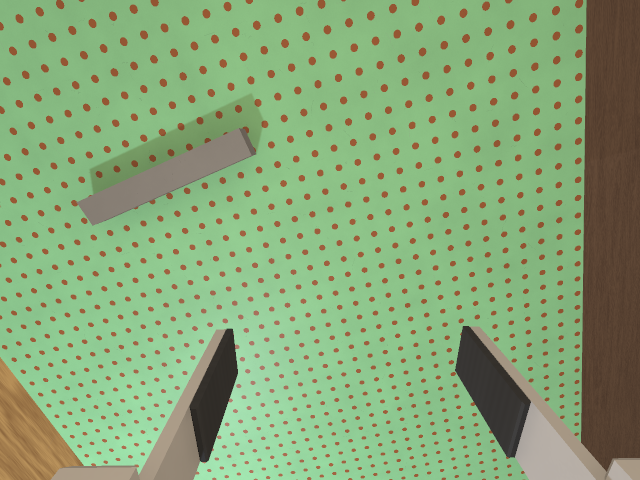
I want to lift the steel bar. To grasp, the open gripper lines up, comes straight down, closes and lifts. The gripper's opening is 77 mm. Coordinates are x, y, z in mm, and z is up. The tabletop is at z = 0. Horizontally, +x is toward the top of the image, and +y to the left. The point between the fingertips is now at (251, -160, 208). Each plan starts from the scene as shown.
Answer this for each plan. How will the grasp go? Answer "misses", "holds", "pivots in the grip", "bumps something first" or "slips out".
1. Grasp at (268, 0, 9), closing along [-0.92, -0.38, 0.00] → holds
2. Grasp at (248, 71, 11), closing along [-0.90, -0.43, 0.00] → pivots in the grip
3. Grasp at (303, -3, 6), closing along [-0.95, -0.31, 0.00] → holds
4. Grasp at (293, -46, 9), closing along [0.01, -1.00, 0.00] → bumps something first
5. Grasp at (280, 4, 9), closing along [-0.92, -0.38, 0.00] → holds
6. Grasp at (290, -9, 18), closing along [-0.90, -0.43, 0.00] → holds
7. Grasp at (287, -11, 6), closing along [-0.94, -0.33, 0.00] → holds
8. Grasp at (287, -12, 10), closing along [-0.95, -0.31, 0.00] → holds
